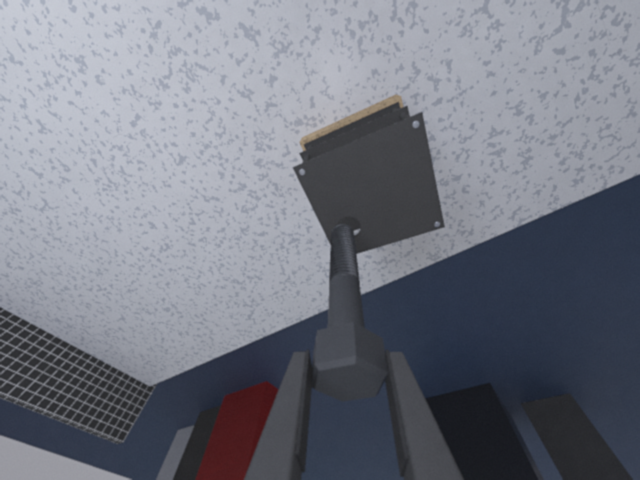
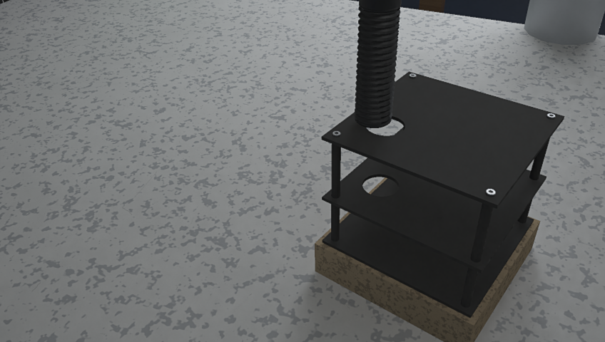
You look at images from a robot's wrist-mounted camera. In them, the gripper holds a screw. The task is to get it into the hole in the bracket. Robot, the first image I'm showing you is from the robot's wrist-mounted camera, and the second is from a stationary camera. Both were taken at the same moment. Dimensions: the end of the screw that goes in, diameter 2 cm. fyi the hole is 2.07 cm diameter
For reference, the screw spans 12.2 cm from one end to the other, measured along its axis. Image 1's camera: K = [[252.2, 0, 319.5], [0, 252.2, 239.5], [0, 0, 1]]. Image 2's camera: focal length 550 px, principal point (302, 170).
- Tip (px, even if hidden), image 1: (342, 233)
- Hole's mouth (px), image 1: (348, 227)
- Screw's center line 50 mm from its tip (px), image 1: (344, 273)
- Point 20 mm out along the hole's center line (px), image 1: (349, 240)
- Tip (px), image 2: (373, 119)
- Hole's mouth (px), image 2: (385, 125)
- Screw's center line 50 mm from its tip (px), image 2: (378, 28)
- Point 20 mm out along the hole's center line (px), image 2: (387, 91)
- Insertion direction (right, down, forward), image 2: [0.03, 0.81, 0.59]
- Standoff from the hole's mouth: 2.5 mm
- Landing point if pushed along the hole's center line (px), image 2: (372, 123)
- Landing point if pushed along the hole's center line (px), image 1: (342, 232)

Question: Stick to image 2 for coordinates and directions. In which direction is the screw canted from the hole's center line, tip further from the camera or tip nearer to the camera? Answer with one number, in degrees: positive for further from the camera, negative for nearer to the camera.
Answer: 0

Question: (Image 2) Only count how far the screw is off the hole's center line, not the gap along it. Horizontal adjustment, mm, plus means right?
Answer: 6.5 mm

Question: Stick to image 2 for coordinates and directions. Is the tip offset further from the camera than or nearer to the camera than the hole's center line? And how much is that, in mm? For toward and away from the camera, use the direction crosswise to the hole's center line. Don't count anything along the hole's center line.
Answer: Further, 1.1 mm
